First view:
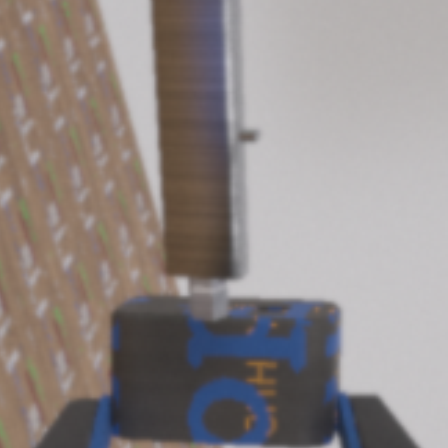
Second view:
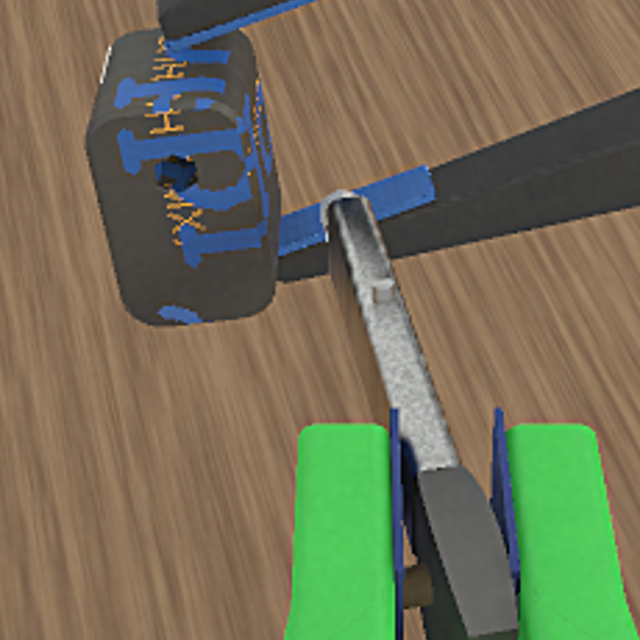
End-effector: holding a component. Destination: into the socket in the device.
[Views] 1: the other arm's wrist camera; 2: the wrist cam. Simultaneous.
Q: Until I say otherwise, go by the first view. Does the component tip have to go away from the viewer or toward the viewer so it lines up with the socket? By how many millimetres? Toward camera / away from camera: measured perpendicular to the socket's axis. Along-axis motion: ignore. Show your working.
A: The first view: tip at (208, 314), socket at (271, 307)
The second view: tip at (339, 206), socket at (176, 175)
Let g be the gap along the axis, d the offset away from the first view's camera, and s the offset to the right in the first view
s ≈ -7.5 mm
In the first view it looks -0.8 mm out along the axis: 0.99 g + 0.15 d = -0.8
In the second view it looks 17.2 mm across the axis (right is positive): -0.89 d - 0.45 s = 17.2
Solving: g = 1.5 mm, d = -15.5 mm
=> 15.5 mm away

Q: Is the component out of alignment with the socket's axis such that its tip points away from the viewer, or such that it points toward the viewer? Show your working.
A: If it were straight, the component would be seen about 81° from end-on
It's seen about 70° from end-on
Its back end leans 81 - 70 = 11° toward the viewer, so its tip points away from the viewer
=> away
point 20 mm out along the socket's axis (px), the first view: (274, 145)
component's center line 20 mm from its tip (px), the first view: (201, 141)
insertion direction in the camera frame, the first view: [-0.01, 0.98, 0.22]
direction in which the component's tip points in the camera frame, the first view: [0.04, 0.91, 0.40]
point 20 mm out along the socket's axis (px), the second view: (154, 305)
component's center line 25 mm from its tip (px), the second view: (392, 371)
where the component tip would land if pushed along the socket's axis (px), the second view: (339, 197)
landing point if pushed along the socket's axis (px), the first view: (208, 327)

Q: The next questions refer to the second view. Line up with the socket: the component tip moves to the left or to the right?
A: left
